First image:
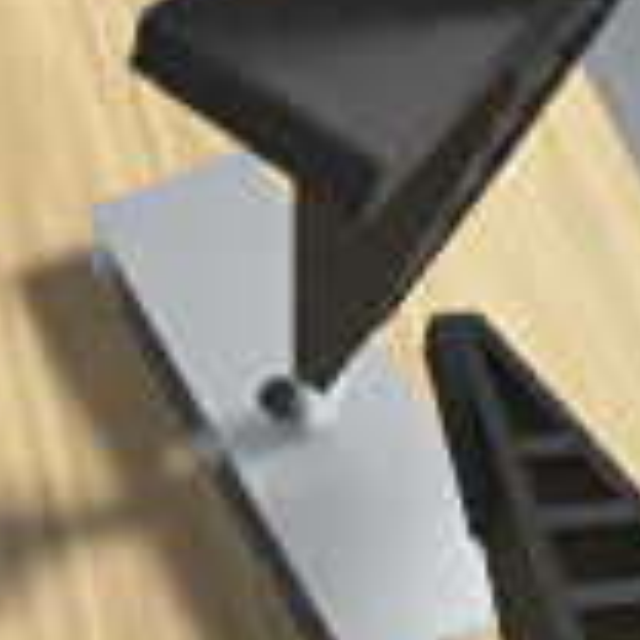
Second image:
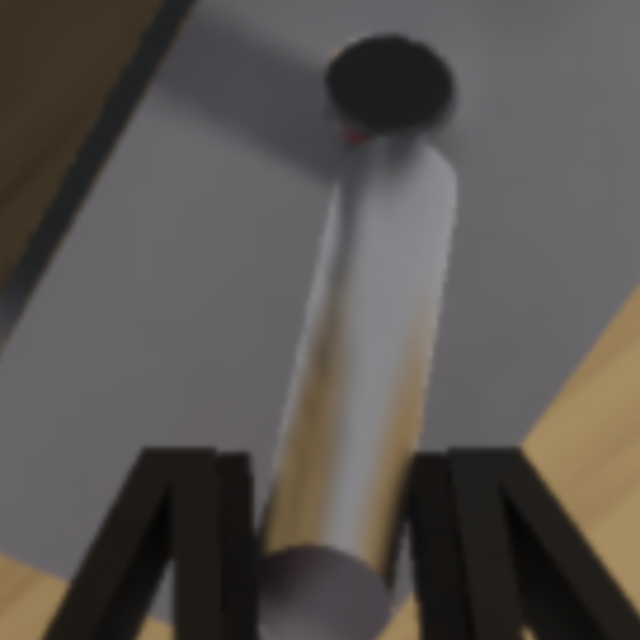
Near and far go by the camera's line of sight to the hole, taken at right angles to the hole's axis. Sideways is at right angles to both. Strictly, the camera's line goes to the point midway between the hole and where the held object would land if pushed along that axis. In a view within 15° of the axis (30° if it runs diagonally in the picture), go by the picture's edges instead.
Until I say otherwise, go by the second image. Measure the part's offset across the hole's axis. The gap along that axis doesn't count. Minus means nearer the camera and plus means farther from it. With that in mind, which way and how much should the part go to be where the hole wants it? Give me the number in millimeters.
-5.1 mm
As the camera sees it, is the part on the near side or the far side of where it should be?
the far side
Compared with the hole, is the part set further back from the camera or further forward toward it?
Further back
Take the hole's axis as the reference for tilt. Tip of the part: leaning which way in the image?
Right
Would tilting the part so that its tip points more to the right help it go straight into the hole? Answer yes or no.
no
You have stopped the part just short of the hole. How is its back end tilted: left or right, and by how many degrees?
Left, 3°
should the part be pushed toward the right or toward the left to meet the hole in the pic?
toward the left
